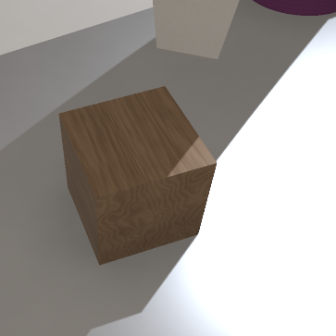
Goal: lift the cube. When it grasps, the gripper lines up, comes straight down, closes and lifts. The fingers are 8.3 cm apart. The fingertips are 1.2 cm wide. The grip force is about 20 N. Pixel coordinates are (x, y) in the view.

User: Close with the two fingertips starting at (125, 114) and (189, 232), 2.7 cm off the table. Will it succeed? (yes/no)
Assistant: yes
